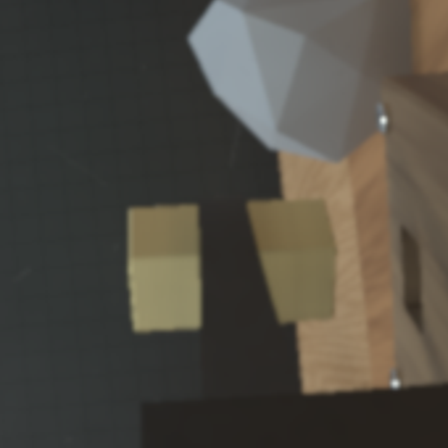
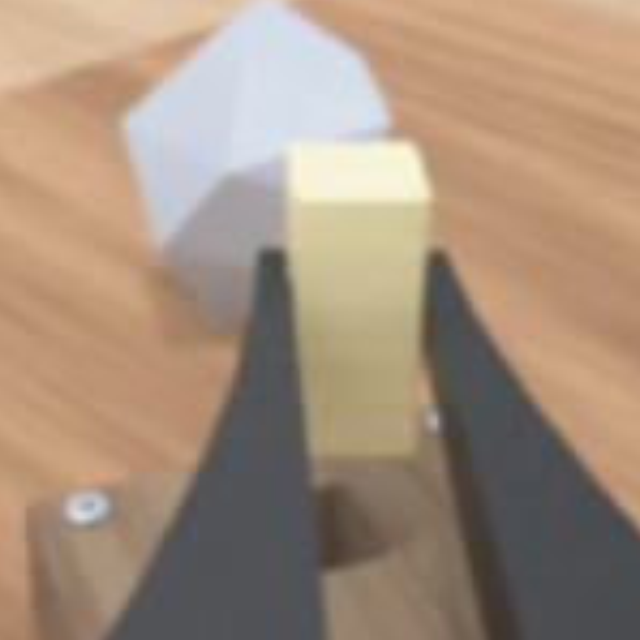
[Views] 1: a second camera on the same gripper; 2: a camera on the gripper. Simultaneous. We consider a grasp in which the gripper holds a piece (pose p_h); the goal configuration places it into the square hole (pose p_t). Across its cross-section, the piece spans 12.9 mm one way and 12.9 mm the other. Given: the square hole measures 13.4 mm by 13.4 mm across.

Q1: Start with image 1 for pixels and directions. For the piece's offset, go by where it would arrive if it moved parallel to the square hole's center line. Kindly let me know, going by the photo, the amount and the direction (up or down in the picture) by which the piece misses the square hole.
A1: Up, 4 mm
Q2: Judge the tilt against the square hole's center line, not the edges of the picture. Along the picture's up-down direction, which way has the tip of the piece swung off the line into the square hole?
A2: Downward
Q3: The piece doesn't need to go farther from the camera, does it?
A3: Yes, it does.
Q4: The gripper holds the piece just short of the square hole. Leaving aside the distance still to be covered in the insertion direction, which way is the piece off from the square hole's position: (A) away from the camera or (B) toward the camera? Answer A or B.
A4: B
